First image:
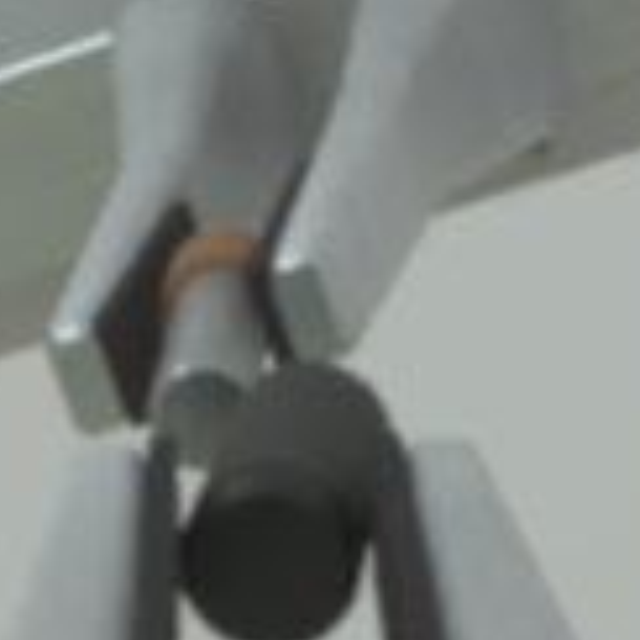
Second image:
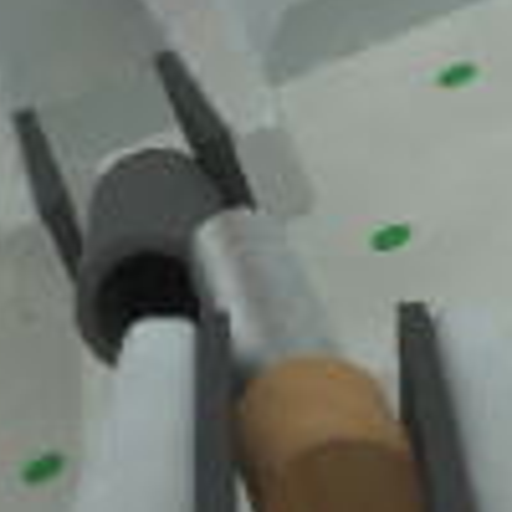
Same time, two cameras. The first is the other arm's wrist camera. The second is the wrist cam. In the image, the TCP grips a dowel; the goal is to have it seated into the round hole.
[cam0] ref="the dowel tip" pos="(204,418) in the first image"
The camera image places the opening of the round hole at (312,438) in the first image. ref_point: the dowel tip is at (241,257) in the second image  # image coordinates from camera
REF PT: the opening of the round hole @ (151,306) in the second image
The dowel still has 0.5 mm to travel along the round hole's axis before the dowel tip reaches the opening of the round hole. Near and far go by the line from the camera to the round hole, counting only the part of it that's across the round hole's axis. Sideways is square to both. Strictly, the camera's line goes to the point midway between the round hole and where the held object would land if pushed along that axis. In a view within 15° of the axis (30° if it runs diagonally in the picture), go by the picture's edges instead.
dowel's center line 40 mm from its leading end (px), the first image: (223,300)
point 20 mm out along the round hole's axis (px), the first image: (340,356)
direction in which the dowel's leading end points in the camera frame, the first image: [0.02, 0.19, -0.98]
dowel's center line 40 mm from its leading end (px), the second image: (327,468)
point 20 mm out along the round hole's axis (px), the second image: (142,400)
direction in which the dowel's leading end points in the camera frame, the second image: [-0.17, -0.25, 0.95]
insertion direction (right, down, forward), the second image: [-0.06, -0.23, 0.97]
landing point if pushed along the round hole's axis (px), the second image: (241,255)
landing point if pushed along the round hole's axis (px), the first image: (203,420)

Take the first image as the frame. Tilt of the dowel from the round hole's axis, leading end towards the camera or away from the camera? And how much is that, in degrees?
towards, 5°

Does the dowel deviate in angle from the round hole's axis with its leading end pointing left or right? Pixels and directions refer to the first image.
right

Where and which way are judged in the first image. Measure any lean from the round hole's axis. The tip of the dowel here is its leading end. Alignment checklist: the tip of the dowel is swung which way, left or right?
right

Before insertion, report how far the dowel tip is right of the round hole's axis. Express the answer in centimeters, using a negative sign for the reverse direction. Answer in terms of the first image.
-0.68

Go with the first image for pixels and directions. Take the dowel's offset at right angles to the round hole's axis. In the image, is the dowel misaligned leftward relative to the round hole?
Yes

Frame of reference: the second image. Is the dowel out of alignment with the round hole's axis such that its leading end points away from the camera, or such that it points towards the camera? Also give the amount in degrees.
towards, 1°
